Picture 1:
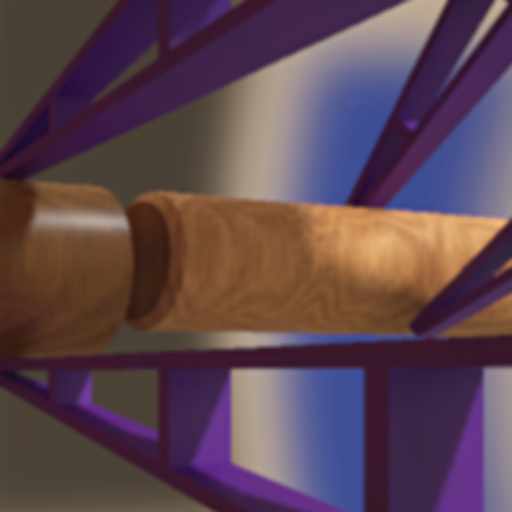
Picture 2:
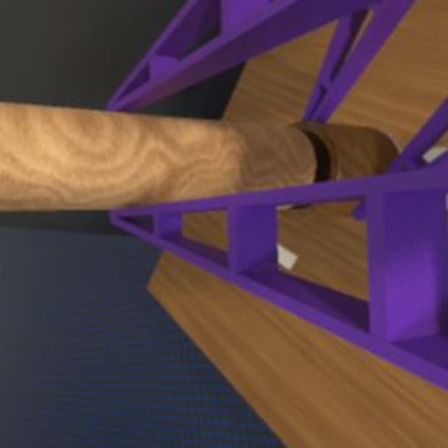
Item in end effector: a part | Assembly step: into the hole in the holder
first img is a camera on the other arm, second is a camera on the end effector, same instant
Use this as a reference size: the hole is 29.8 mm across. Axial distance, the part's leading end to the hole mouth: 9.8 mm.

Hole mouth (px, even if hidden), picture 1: (87, 275)
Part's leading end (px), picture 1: (136, 261)
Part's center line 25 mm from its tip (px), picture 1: (235, 266)
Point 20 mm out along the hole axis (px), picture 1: (169, 278)
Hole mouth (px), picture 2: (296, 170)
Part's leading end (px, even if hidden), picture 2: (285, 168)
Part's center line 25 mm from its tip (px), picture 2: (229, 166)
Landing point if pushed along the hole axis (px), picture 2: (305, 169)
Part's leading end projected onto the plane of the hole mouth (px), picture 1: (94, 259)
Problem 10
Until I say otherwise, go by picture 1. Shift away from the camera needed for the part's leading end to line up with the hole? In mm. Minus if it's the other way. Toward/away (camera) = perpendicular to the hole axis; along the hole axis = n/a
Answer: 2
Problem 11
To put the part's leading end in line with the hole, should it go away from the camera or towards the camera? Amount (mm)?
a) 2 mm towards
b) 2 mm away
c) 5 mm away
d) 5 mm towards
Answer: b
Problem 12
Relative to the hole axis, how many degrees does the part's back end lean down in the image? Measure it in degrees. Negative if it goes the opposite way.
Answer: 0
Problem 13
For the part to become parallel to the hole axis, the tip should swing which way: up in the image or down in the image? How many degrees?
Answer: 0 deg
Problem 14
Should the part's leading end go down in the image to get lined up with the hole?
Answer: Yes
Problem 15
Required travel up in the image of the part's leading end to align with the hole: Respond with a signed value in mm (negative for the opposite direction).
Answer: -3
